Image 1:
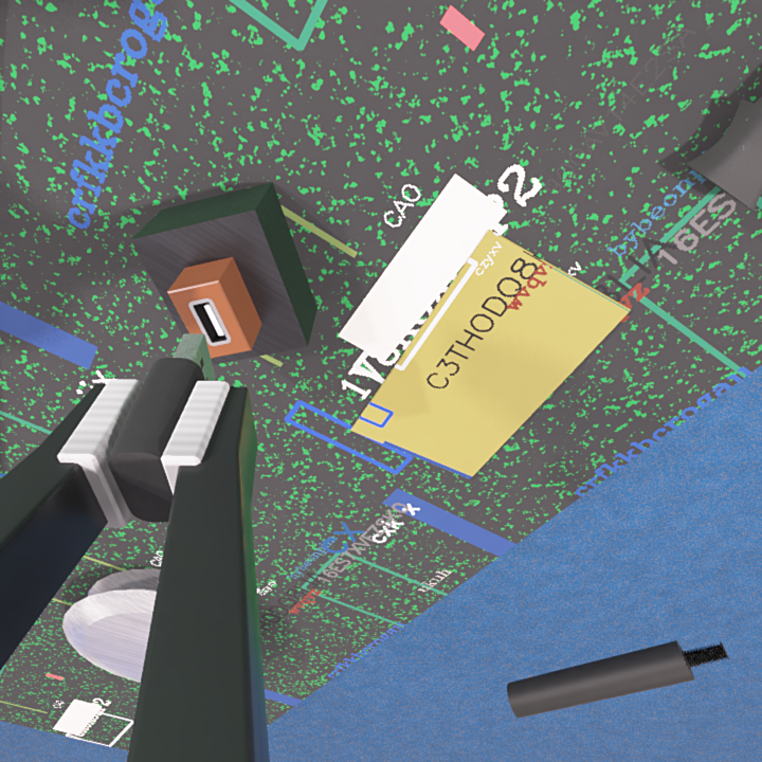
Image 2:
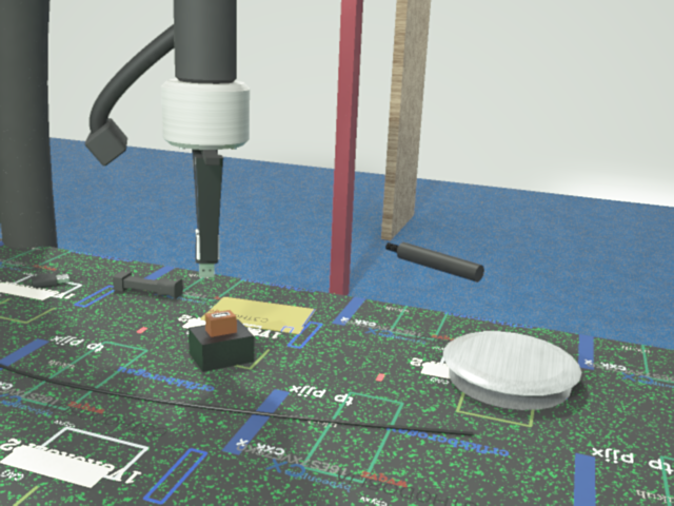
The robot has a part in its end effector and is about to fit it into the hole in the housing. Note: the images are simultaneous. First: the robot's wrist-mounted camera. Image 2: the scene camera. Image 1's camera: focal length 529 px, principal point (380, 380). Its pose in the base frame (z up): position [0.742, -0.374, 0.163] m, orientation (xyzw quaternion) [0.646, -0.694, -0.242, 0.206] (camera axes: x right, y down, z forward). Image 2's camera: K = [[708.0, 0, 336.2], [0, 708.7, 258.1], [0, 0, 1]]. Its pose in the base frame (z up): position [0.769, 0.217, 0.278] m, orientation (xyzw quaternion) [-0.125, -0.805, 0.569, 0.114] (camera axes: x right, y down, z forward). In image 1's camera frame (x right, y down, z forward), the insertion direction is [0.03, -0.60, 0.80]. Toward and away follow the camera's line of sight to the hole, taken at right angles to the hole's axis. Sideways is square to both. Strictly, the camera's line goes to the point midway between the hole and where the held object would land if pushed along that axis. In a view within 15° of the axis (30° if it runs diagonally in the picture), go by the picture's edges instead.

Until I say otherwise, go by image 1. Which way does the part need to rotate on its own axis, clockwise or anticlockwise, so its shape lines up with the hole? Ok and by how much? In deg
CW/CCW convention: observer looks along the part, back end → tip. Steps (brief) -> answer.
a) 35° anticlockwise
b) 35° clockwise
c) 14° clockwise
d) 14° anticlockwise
Across its tip, its midline runs from (189, 356) to (210, 356)
Matched to the hole, that would run from (190, 358) to (209, 354)
So it's rolled about 14° clockwise
Answer: d
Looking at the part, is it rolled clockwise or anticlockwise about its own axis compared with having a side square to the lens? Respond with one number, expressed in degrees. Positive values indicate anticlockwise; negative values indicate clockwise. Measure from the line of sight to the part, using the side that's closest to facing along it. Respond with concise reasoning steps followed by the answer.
Across its tip, its midline runs from (189, 356) to (210, 356)
Square to the camera, that would run from (189, 352) to (210, 360)
So it's rolled about 27° anticlockwise
Answer: 27
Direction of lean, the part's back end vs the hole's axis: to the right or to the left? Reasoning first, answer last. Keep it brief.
Tip at (200, 356)
30 mm back along its center line: (157, 463)
If it were straight, that would be at (146, 457)
The difference has a component of 12.7 px to the right
At about 6.21 px/mm, that's 12.7 / 6.21 = 2.0 mm
Its back end leans asin(2.0 / 30) = 4° that way, so its tip points to the left
Answer: right
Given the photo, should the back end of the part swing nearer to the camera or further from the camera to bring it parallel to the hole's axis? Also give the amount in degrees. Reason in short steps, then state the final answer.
Tip at (200, 356)
30 mm back along its center line: (157, 463)
If it were straight, that would be at (146, 457)
The difference has a component of 1.8 px further from the camera
At about 3.93 px/mm, that's 1.8 / 3.93 = 0.5 mm
Its back end leans asin(0.5 / 30) = 1° that way, so its tip points nearer to the camera
Answer: 1° nearer
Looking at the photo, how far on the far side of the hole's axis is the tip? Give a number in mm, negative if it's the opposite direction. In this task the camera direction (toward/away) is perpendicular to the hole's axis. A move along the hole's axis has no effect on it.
-13.4
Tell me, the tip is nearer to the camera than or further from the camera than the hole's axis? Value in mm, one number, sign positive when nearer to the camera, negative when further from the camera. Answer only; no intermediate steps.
13.4
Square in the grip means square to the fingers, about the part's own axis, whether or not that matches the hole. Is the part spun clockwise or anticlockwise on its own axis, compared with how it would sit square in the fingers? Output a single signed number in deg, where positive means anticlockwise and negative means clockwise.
0
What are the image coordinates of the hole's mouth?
(210, 322)
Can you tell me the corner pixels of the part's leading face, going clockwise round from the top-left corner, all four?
(183, 333), (205, 333), (216, 378), (195, 378)
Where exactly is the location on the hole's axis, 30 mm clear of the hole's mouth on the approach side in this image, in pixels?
(172, 390)
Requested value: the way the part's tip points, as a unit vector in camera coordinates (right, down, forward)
[-0.02, -0.64, 0.77]
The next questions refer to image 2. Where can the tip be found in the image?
(206, 276)
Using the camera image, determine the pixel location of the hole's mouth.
(220, 314)
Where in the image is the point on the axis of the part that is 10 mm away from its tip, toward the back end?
(206, 264)
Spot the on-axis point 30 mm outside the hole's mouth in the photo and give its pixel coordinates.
(220, 280)
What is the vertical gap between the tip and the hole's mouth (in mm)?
31.0
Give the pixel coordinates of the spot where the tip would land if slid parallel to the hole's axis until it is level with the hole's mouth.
(207, 311)
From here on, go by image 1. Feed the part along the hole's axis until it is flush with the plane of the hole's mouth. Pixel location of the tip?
(235, 289)
